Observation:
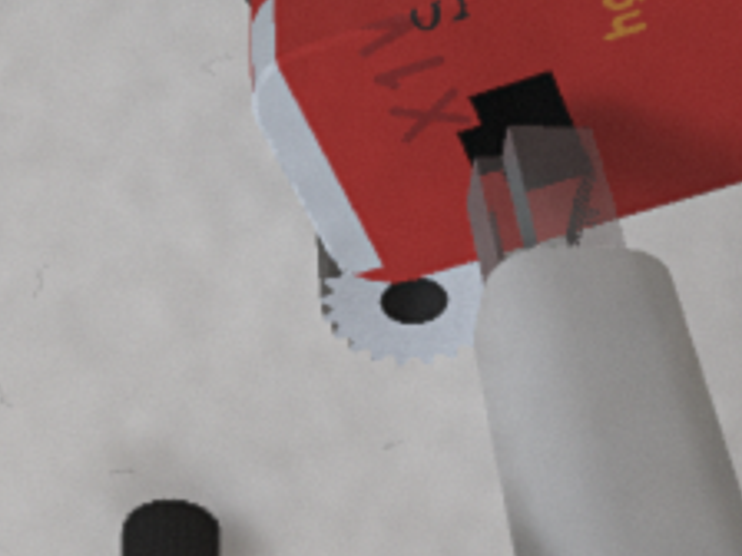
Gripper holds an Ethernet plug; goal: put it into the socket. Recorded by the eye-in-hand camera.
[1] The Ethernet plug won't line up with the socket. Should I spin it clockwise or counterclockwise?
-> Spin it 27° counterclockwise.
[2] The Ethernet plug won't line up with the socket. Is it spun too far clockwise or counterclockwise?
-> It's spun 27° too far clockwise.
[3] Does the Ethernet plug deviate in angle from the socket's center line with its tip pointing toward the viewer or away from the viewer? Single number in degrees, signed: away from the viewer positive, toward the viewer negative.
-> 1
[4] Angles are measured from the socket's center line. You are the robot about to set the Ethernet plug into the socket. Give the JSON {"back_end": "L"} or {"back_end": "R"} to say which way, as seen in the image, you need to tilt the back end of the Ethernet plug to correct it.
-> {"back_end": "L"}
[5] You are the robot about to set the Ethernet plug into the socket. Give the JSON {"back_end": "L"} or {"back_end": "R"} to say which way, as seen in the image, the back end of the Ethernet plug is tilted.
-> {"back_end": "R"}
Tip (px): [537, 180]
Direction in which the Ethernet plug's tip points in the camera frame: [-0.01, -0.61, 0.79]
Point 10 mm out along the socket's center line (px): [547, 214]
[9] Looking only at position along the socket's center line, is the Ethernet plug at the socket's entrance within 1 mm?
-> No
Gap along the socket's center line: 6.7 mm
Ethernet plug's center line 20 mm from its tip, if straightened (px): [571, 361]
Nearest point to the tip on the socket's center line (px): [541, 187]
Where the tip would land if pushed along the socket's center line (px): [527, 127]
